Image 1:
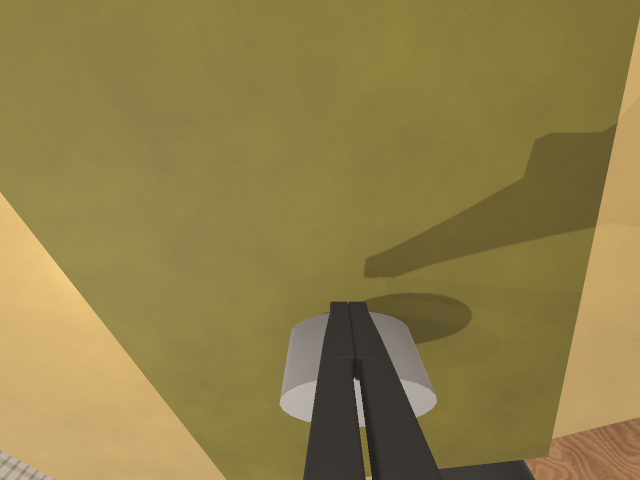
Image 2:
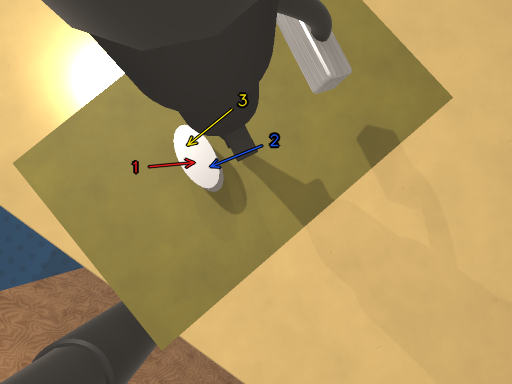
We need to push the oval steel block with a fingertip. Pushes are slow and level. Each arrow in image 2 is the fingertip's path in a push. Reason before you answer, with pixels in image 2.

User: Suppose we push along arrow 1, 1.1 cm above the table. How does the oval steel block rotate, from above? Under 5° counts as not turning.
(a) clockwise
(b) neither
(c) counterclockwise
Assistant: Center of mass: (200, 160)
Path: (149, 166) to (194, 162)
The line of the push goes through the center of mass.
That leaves almost no lever to turn it.
Answer: b
